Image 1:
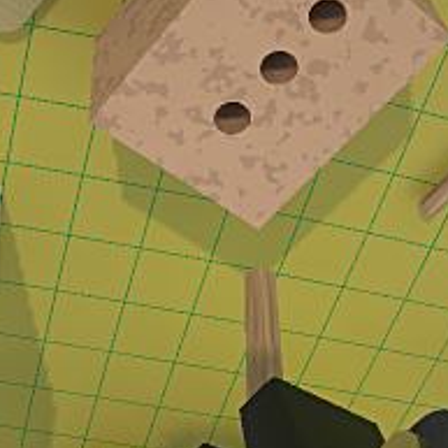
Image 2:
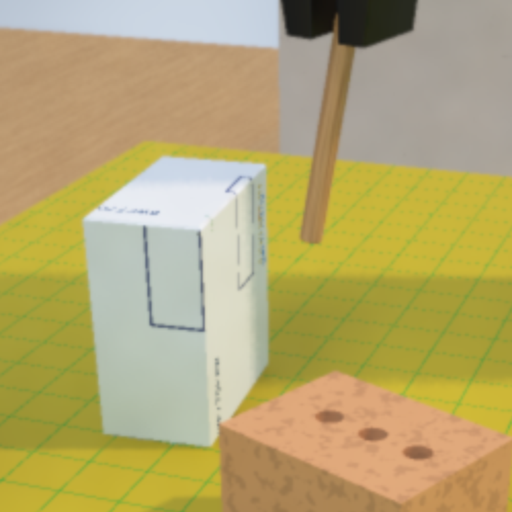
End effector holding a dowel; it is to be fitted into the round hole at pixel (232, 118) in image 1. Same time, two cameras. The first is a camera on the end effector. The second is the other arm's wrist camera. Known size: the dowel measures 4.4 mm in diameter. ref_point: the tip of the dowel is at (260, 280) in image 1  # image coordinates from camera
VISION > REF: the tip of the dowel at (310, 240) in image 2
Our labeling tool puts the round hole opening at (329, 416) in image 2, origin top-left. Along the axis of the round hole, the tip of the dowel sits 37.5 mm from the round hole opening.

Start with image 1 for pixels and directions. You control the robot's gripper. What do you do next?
Swing the dowel's back end 2.8° right and 9.7° away from the camera, pivoting on its leading end. Move the dowel 4 mm toward the camera. Then guide it straight in.
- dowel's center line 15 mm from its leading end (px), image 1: (263, 340)
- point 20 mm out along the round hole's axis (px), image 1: (243, 184)
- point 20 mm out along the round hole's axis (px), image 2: (331, 326)
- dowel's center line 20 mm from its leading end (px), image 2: (328, 132)
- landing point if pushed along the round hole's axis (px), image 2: (309, 418)
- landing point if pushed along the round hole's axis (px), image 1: (237, 139)
